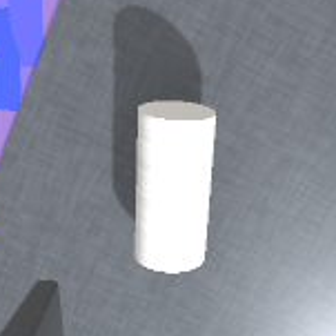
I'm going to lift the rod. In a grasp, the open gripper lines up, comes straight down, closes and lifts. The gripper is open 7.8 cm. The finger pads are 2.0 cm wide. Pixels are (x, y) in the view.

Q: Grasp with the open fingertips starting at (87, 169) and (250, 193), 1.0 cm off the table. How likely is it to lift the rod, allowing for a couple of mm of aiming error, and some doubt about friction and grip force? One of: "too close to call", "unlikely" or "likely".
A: likely
